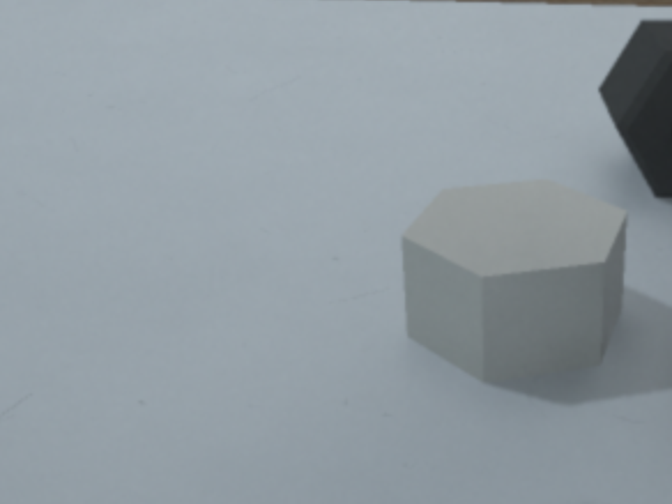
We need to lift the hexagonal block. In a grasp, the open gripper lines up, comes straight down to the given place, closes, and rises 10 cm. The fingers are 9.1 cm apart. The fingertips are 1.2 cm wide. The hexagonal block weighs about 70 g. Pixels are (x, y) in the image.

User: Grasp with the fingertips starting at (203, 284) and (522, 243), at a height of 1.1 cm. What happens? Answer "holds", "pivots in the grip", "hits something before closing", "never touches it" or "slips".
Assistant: hits something before closing
